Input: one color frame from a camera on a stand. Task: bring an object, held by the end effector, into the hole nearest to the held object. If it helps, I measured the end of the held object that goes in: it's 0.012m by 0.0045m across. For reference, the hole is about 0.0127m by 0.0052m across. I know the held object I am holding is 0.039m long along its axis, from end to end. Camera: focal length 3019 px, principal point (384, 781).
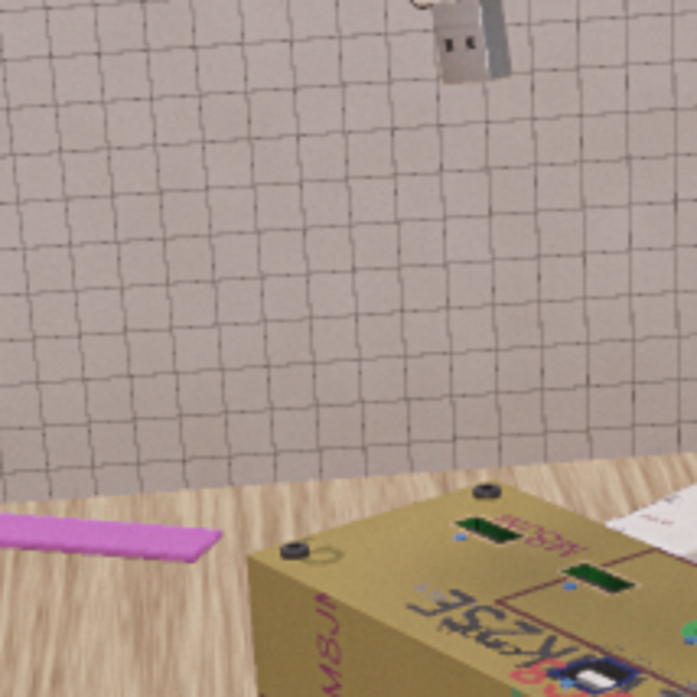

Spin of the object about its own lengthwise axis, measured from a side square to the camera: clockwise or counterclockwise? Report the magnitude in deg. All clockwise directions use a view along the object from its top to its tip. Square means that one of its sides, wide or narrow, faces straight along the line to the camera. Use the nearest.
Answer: Counterclockwise, 35°
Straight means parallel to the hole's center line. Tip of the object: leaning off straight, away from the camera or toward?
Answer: Toward
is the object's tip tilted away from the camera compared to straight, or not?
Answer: no
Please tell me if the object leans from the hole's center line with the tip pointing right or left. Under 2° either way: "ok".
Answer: Right
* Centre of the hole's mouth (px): (488, 530)
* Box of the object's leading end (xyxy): [442, 76, 514, 85]
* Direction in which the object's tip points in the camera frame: [0.16, 0.95, 0.28]
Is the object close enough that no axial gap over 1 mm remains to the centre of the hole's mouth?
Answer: No
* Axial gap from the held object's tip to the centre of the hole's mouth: 70 mm
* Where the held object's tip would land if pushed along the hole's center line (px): (497, 530)
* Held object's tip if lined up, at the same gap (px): (468, 81)
